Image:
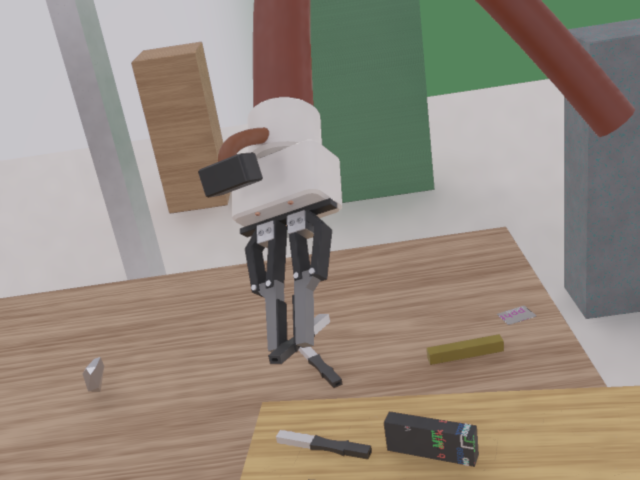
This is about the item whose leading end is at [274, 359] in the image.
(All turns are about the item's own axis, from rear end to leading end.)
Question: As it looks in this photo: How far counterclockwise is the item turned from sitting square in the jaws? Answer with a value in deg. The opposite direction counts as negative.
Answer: -11

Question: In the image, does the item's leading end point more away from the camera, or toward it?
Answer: Toward
